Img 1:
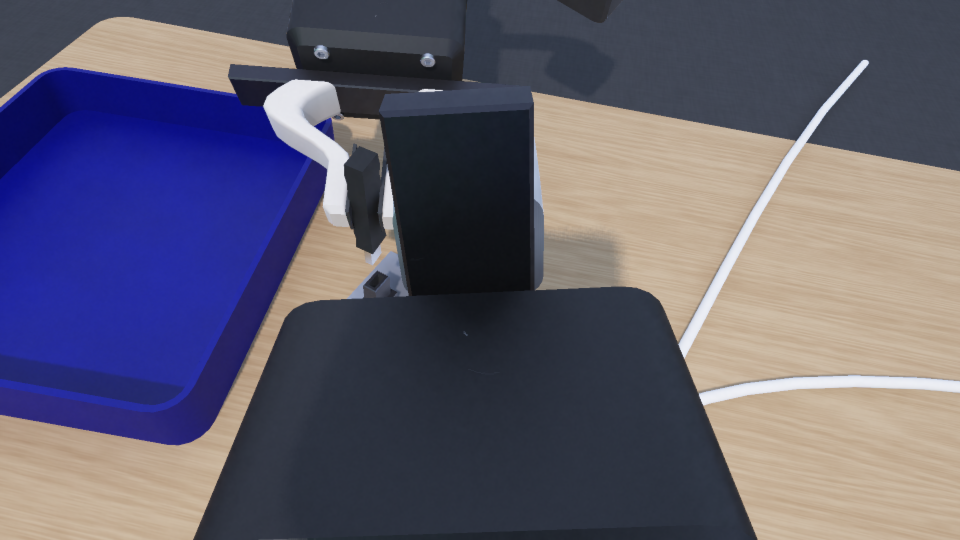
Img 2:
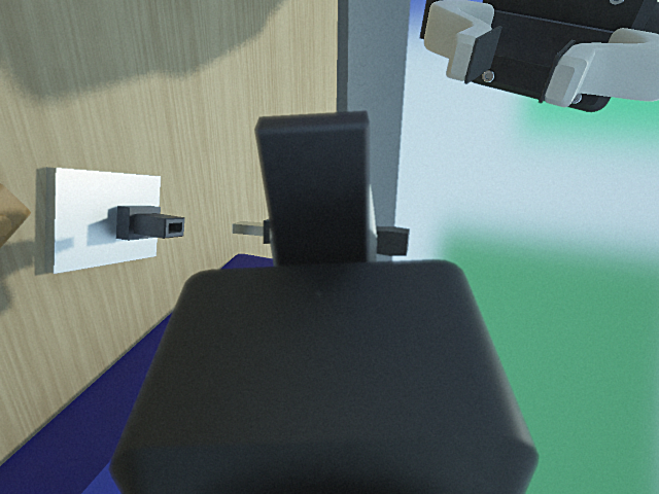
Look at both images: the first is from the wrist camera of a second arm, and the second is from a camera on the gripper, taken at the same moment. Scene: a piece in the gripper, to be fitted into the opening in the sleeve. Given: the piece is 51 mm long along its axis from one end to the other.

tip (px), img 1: [373, 257]
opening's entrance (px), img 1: [376, 280]
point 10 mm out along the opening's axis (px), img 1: [374, 264]
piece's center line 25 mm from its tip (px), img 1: [367, 214]
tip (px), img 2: [236, 227]
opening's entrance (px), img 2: [175, 227]
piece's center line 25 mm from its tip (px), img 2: [317, 234]
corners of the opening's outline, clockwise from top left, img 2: [168, 223], [182, 222], [181, 232], [168, 233]
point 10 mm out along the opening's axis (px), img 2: [203, 232]
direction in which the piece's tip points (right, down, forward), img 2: [-0.97, -0.09, 0.21]
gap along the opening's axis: 18.9 mm
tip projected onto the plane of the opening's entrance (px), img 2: [183, 218]
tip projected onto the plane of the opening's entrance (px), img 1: [376, 289]
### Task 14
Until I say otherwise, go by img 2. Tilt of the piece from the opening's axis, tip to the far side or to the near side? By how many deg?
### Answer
5° to the near side
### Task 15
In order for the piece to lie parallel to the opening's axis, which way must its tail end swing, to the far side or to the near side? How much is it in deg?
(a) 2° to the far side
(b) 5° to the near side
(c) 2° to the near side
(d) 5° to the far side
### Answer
b
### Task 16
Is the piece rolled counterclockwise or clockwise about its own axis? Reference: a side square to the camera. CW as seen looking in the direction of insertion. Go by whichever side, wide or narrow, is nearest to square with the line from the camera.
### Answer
counterclockwise
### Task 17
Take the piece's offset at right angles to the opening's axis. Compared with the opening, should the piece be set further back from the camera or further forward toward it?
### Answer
Further forward
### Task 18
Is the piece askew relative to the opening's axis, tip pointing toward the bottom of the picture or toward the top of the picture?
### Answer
down
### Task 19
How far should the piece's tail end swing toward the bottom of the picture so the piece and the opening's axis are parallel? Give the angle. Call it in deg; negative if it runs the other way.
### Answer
3
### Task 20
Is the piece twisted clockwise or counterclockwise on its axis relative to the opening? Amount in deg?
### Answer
5° counterclockwise
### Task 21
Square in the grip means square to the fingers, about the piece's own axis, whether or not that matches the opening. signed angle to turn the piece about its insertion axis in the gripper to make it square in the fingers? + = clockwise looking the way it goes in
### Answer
-25°
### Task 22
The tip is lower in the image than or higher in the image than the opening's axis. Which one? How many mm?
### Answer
3.1 mm higher
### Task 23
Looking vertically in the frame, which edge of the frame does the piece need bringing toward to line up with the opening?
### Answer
The bottom edge
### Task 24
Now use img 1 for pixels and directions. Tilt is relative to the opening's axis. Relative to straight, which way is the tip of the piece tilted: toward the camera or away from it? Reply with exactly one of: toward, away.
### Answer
away
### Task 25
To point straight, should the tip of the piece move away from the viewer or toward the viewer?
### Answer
toward
